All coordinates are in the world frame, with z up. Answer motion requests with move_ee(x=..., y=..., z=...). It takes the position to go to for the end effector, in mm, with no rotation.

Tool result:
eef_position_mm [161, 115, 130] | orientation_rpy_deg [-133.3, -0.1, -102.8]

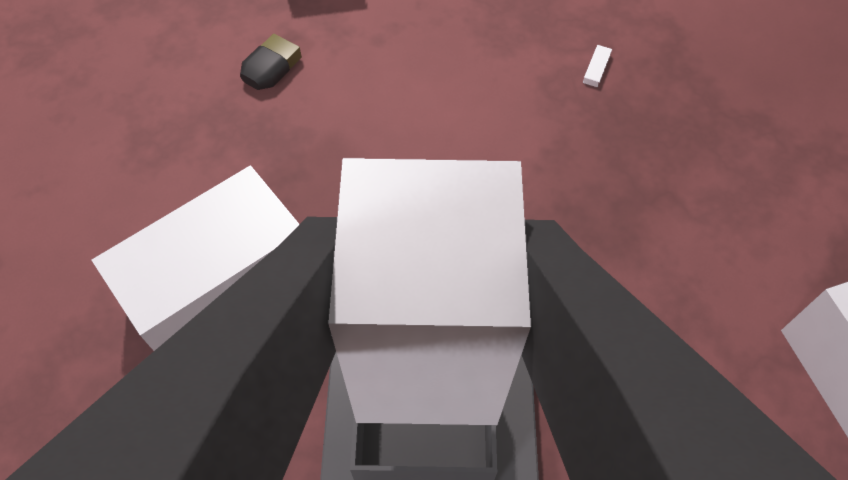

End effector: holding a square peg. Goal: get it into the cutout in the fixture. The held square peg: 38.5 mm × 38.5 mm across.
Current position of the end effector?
[161, 115, 130]
